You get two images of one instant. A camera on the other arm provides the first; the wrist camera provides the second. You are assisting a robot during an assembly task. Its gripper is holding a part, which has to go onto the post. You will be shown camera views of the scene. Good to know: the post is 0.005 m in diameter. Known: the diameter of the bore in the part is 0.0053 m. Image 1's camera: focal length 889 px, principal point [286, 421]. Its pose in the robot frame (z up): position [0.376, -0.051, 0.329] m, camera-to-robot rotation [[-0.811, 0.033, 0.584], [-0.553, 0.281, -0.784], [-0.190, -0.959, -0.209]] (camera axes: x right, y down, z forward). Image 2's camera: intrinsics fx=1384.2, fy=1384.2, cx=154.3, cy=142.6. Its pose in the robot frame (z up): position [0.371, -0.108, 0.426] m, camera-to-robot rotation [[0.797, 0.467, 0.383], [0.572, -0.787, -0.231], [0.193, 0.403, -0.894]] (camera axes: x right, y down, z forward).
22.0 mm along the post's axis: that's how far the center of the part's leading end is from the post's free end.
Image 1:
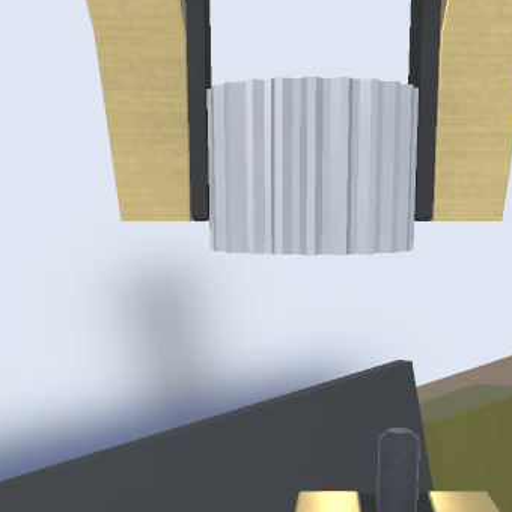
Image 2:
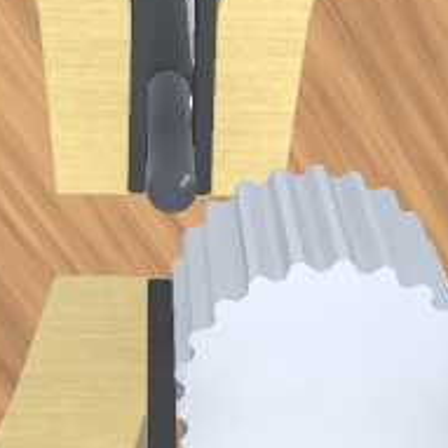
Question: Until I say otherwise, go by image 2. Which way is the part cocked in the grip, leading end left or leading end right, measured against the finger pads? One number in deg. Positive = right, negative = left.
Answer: 0.0
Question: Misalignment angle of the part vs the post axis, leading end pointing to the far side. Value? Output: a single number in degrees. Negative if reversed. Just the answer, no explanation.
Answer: 0.0
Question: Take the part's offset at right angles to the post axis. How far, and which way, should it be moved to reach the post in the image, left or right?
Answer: 11.1 mm left
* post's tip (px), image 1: [399, 430]
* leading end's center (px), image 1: [311, 249]
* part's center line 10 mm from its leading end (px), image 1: [312, 158]
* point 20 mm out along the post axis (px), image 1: [404, 266]
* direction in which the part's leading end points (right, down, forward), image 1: [0.00, 0.97, 0.24]
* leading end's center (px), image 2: [303, 288]
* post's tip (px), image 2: [171, 195]
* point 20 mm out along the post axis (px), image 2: [175, 289]
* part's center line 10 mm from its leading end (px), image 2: [316, 348]
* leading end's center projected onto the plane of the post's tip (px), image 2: [281, 184]
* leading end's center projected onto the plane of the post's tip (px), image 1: [310, 433]
